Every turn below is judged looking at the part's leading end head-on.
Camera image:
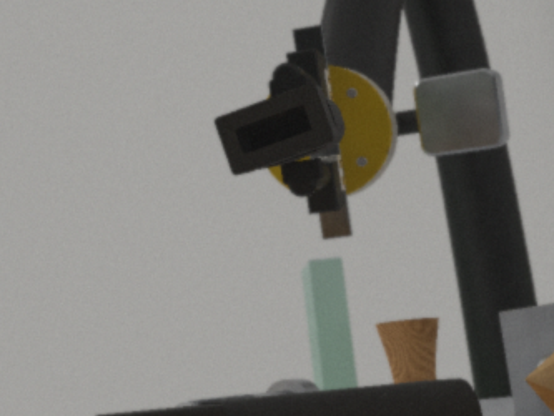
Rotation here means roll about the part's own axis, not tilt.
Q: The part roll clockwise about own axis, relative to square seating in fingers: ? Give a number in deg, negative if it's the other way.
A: -11.2
